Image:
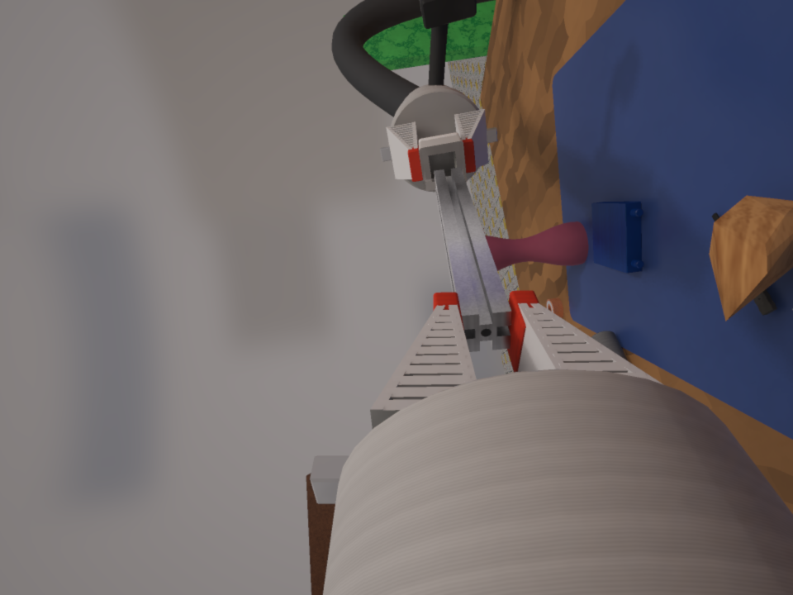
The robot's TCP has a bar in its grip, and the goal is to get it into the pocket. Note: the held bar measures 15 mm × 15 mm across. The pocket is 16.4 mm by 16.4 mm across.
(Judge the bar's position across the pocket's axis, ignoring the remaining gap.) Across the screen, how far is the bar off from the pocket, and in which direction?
1.5 mm to the right
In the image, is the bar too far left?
No
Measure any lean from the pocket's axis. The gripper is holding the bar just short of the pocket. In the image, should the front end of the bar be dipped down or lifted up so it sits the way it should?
down
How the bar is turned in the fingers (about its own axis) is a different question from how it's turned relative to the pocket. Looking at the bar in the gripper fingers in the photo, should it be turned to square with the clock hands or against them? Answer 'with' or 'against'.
with
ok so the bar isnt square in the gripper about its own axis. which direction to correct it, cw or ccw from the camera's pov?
cw
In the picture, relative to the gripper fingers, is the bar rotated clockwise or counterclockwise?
It's rotated counterclockwise.
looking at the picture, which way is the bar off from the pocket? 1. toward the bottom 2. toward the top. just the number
1
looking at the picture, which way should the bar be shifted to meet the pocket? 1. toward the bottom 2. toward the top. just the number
2
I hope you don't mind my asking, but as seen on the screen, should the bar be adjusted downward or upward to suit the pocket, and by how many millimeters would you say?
Upward, 2.6 mm
